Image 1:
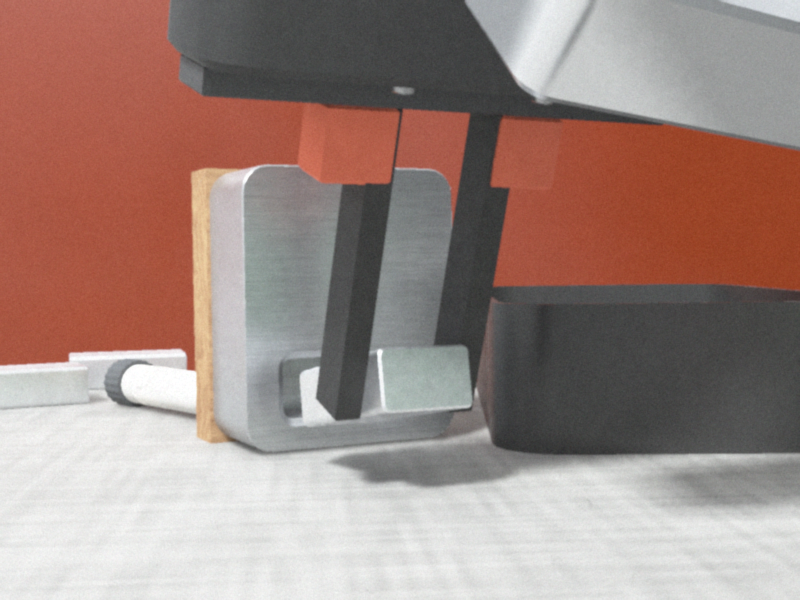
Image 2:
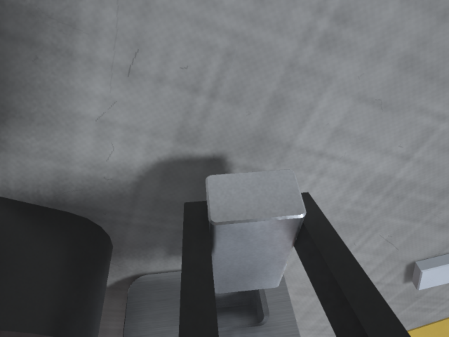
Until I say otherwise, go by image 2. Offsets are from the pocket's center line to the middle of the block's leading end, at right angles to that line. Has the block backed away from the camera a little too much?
Yes
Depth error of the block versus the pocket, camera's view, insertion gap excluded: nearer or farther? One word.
farther
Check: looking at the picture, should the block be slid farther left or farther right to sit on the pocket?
Farther left
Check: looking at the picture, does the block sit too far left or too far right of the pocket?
Too far right
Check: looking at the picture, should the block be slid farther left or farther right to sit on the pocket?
Farther left
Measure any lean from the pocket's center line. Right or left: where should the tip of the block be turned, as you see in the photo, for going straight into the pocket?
right
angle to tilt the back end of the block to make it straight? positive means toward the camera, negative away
-11°
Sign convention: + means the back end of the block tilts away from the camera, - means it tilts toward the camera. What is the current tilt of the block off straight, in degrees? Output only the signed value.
-11
